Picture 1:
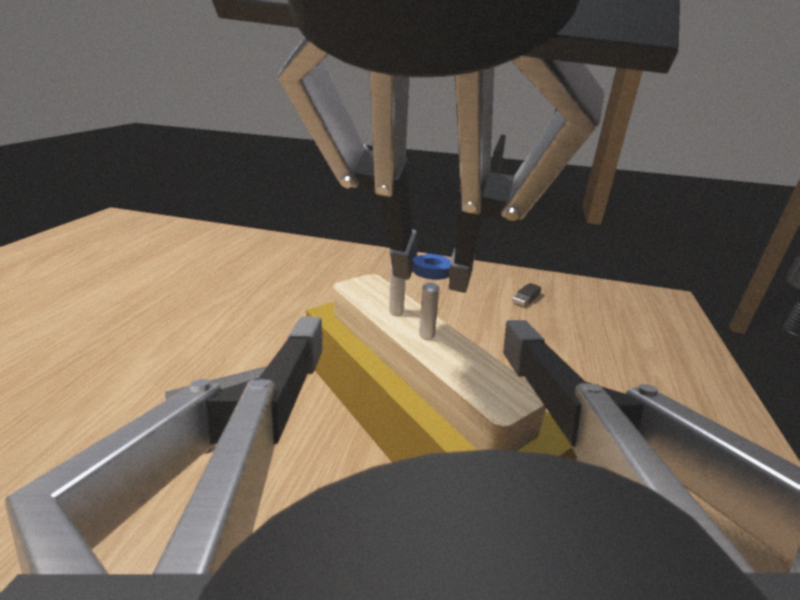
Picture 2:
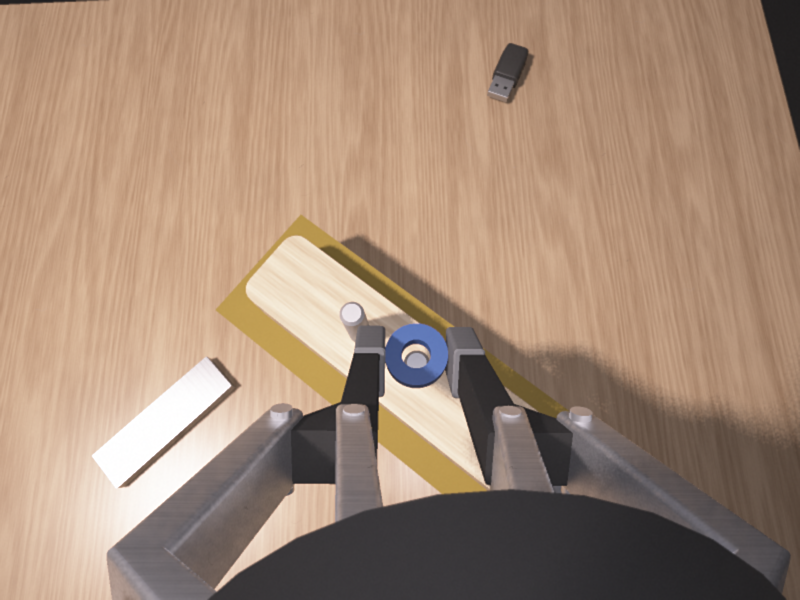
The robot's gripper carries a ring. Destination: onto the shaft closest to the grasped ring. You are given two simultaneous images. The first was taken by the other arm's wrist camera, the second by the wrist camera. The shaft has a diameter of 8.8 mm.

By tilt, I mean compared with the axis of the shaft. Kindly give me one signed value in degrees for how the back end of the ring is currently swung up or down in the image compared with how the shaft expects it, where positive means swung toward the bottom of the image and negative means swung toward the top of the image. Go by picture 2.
-4°
